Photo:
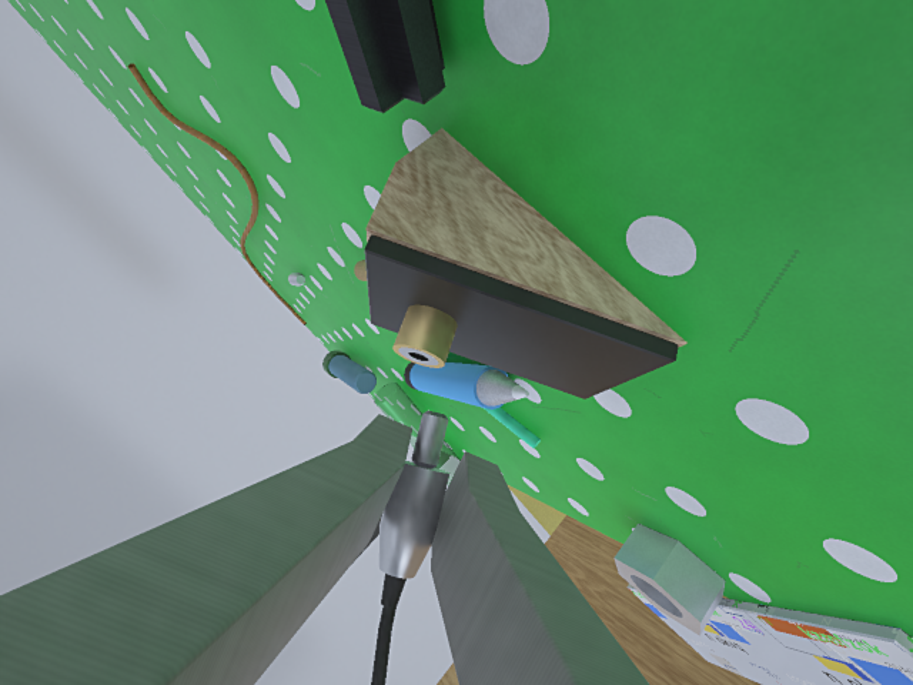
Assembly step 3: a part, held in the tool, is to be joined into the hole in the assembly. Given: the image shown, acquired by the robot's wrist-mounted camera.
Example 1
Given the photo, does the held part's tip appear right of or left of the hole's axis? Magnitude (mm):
Right, 8 mm

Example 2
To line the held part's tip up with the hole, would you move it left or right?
Left

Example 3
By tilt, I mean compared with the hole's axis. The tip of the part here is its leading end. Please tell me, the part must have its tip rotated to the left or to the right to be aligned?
To the right.

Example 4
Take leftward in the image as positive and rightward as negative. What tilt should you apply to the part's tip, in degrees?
-5°

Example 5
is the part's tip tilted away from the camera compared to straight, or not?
no

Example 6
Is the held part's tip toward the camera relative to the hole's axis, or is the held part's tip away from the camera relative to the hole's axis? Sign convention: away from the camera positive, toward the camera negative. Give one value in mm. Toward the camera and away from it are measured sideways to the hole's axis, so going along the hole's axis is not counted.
-26
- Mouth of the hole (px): [418, 356]
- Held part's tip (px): [436, 412]
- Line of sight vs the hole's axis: 74°
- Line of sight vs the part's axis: 87°
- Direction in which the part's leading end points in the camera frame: [0.24, -0.95, 0.21]
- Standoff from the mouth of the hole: 18 mm
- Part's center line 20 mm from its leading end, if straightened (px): [404, 511]
